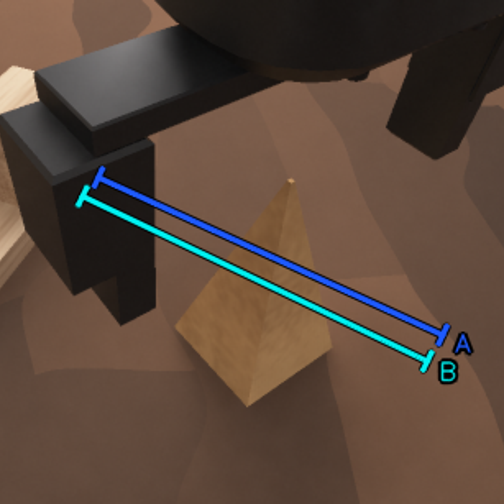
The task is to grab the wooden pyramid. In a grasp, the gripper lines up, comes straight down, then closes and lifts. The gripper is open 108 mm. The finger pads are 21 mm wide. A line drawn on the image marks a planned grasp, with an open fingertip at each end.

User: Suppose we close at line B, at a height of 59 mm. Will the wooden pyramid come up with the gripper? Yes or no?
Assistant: No
